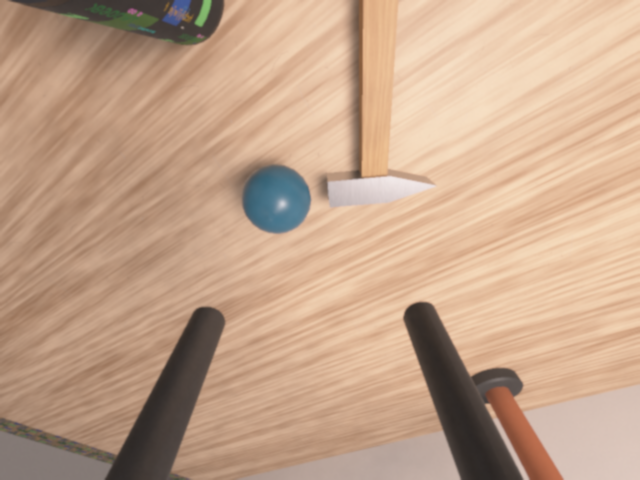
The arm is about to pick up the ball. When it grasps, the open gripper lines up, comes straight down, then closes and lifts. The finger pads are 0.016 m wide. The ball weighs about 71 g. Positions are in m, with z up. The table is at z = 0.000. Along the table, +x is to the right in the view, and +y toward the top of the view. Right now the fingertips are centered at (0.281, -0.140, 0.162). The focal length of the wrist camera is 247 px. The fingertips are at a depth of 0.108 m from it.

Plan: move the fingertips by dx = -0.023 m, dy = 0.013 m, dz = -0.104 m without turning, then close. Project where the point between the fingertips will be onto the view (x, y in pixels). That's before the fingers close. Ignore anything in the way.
(284, 195)

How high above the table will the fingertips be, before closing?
0.058 m

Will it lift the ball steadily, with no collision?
No

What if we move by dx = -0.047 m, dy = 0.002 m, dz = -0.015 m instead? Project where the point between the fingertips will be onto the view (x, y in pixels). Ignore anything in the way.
(216, 288)

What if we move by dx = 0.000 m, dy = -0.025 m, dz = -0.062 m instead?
(315, 268)

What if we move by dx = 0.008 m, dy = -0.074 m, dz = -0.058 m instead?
(325, 319)

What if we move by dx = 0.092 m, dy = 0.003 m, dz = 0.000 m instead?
(525, 309)
